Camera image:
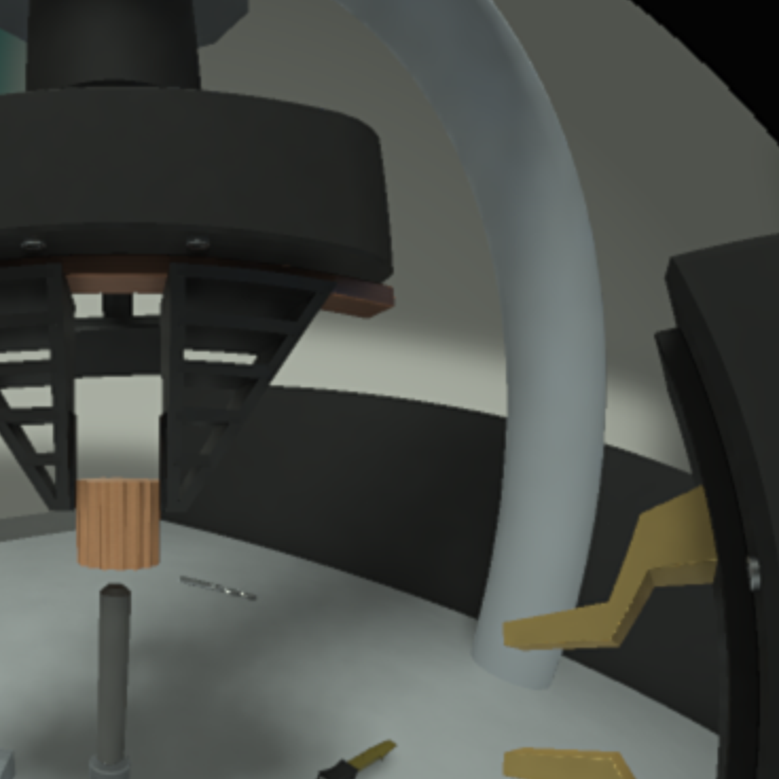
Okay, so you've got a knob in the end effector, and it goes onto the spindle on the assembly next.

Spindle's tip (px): (115, 585)
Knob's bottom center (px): (118, 561)
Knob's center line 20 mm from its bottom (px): (118, 483)
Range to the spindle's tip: 13.8 cm
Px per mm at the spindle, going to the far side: 1.2
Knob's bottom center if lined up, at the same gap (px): (116, 565)
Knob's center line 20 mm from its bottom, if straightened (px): (120, 483)
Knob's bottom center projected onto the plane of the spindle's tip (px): (117, 581)
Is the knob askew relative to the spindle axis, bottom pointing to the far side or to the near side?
Near side
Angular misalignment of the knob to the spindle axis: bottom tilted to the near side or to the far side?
Near side
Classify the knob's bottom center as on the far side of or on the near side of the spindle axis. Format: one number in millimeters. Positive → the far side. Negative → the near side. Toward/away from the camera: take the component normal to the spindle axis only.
3.2
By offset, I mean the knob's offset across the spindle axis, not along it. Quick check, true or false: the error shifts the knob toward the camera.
False
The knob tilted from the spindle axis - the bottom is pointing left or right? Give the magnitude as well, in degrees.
Right, 1°
